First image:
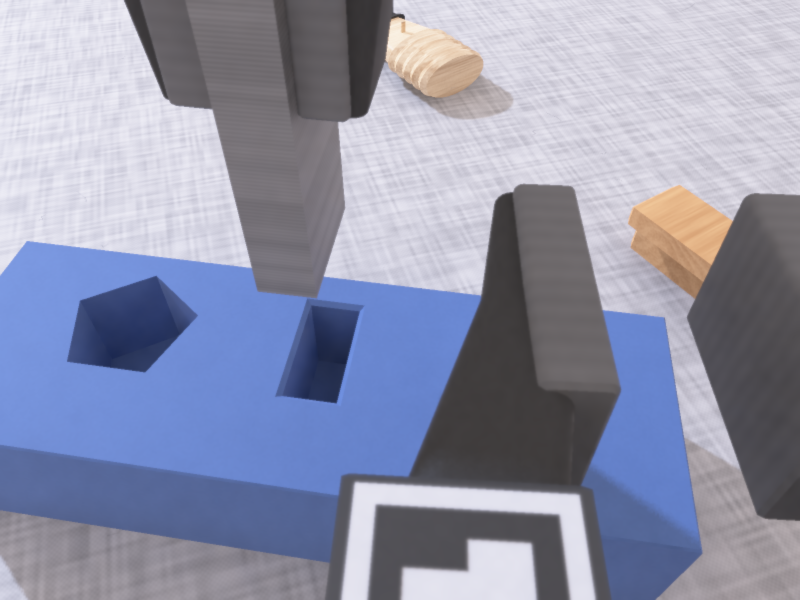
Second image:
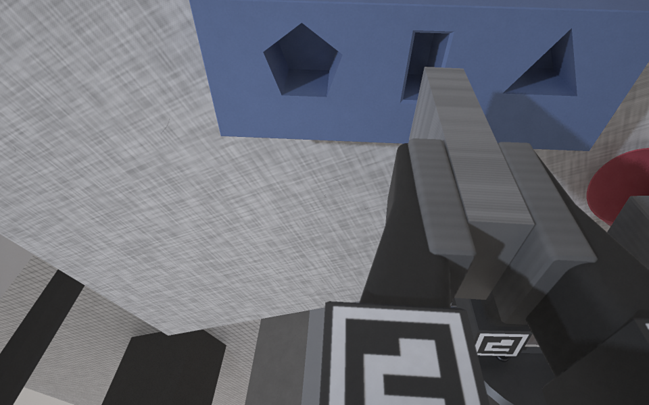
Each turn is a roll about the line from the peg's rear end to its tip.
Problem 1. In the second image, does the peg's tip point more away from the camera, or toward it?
Away

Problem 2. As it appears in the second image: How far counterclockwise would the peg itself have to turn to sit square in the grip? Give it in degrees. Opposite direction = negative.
0

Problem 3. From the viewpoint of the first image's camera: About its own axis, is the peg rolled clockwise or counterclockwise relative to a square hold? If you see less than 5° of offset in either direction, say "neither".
neither
